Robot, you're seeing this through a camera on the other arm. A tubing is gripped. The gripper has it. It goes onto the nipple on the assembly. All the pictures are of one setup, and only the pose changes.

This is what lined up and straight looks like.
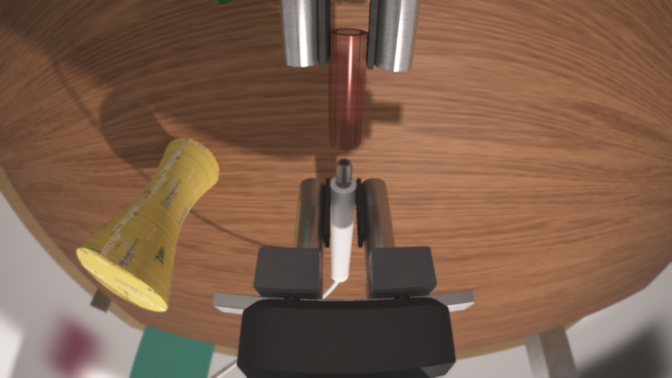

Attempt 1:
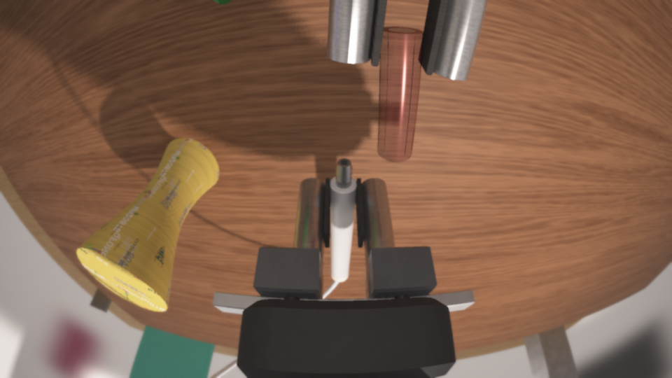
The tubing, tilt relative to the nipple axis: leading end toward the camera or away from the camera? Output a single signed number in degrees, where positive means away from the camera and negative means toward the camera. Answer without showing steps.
-1
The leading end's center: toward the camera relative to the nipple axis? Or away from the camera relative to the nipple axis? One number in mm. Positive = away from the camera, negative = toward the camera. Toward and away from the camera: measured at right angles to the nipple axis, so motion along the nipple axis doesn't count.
-8
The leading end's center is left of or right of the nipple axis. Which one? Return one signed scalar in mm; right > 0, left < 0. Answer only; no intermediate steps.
20
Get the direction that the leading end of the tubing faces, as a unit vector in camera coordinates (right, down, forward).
[0.06, 0.72, 0.69]
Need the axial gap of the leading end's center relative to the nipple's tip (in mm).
15 mm

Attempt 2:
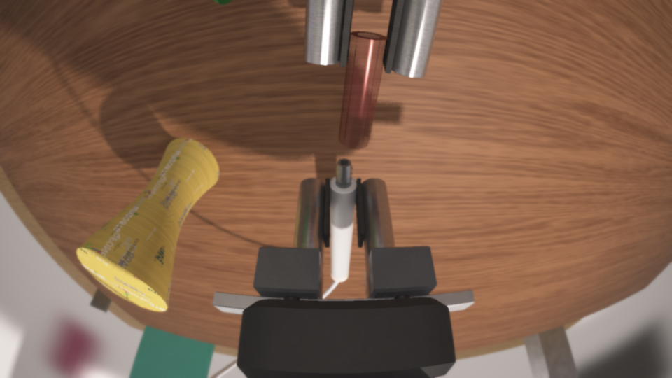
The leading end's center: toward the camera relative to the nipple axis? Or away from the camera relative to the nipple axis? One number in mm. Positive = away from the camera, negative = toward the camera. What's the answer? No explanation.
4
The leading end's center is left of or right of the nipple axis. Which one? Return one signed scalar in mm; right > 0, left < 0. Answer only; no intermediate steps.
4
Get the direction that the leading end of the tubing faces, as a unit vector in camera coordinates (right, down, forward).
[-0.08, 0.70, 0.71]
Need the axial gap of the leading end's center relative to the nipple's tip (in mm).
10 mm

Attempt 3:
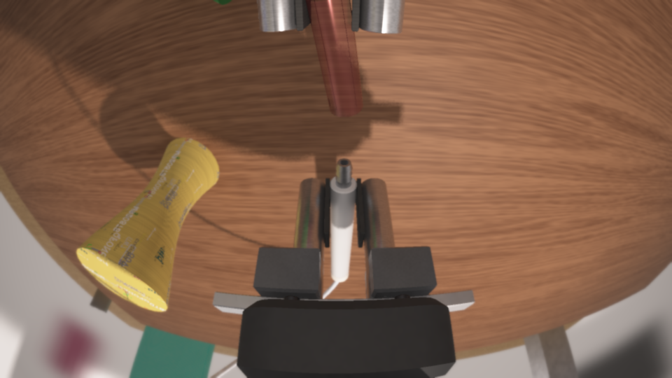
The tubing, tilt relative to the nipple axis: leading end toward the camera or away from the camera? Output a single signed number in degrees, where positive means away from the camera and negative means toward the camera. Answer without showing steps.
11
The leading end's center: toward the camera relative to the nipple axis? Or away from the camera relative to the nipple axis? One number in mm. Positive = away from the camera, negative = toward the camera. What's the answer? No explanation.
4
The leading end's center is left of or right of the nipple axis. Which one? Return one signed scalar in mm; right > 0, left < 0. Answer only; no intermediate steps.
0
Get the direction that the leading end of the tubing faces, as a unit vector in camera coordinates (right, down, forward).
[0.15, 0.55, 0.82]
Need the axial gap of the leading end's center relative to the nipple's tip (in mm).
25 mm

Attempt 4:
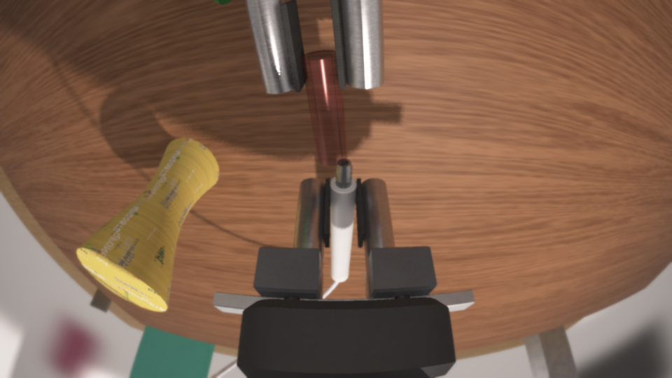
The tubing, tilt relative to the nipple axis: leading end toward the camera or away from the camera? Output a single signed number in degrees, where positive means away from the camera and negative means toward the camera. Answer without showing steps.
-1
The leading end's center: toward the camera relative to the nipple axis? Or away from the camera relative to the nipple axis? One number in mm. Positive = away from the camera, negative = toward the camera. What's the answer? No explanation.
0
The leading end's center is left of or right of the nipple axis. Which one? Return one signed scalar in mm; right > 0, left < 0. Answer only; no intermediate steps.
-5
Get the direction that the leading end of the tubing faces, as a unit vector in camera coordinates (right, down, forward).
[0.09, 0.71, 0.70]
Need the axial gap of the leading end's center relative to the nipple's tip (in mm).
3 mm

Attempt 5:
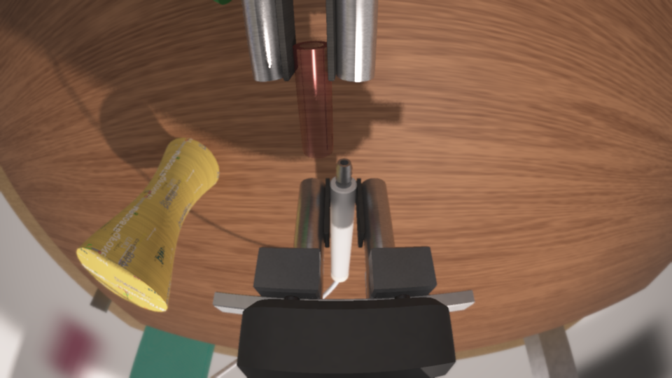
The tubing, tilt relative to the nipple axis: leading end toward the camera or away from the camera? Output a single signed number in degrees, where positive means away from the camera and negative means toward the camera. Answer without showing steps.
0
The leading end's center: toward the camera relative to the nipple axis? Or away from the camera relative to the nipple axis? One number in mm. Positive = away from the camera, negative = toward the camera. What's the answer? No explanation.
1
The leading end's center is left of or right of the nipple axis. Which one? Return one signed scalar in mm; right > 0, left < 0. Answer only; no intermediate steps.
-11
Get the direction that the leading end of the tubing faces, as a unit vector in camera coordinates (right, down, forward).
[0.01, 0.71, 0.71]
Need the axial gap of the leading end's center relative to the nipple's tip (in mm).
6 mm

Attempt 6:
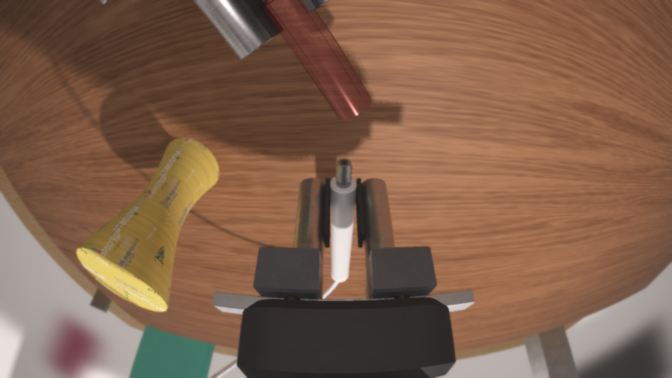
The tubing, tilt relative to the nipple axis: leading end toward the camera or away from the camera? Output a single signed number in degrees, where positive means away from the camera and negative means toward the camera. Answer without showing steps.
-4
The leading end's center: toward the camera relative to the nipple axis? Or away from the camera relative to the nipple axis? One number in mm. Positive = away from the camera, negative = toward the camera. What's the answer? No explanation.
-9
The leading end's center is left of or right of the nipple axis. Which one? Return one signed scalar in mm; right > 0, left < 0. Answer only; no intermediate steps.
3
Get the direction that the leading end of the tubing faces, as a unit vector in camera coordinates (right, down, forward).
[0.52, 0.66, 0.54]
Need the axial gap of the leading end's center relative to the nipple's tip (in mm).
32 mm

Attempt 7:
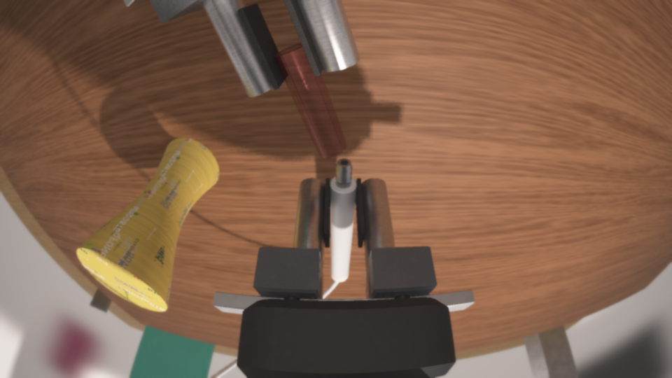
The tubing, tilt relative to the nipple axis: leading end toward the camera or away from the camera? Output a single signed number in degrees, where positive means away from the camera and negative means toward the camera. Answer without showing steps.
-2
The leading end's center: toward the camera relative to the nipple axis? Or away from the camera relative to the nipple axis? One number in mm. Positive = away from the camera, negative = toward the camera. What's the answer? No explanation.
0
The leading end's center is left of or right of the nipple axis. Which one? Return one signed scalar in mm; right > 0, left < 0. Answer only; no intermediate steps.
-5
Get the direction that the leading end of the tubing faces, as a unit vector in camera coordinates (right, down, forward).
[0.31, 0.69, 0.65]
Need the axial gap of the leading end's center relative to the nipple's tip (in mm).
7 mm
